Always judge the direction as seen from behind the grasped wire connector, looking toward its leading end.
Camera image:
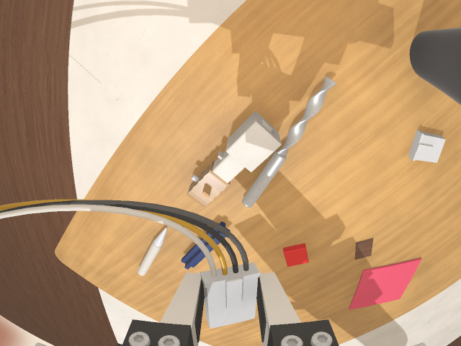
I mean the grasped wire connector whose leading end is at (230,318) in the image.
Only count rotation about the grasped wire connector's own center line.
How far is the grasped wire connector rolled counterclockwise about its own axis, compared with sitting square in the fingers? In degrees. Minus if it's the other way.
18
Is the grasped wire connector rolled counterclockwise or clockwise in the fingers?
Counterclockwise
